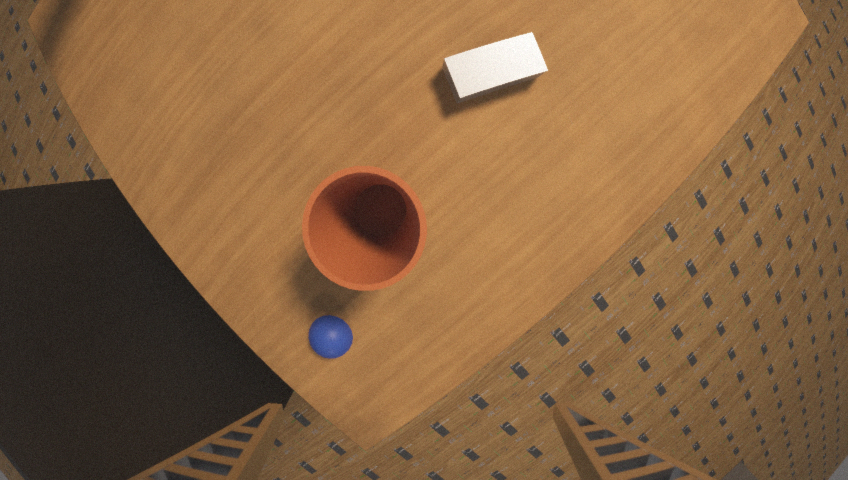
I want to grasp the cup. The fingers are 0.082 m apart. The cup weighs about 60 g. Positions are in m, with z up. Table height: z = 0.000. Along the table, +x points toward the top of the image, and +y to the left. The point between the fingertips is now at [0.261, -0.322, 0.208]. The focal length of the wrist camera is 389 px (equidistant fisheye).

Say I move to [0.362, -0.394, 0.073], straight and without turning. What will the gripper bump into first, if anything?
Nothing

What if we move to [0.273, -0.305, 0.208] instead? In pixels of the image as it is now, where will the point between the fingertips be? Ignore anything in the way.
[358, 381]

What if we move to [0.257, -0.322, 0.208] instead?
[420, 425]

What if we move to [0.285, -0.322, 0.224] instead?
[419, 371]

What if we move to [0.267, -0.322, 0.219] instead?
[418, 421]

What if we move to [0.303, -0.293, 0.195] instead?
[319, 265]

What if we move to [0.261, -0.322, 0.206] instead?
[418, 412]

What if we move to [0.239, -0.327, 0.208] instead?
[435, 468]
